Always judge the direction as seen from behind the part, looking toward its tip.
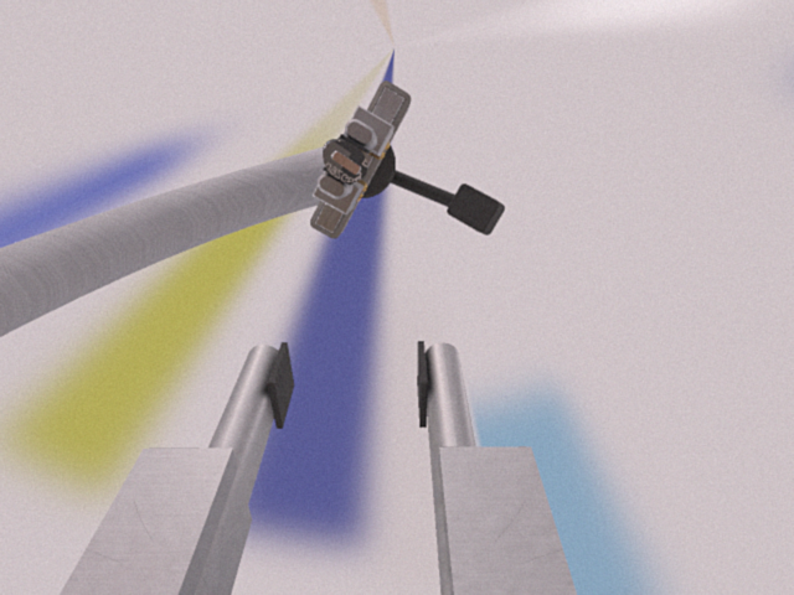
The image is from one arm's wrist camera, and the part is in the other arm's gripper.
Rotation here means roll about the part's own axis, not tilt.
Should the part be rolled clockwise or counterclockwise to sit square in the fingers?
Clockwise
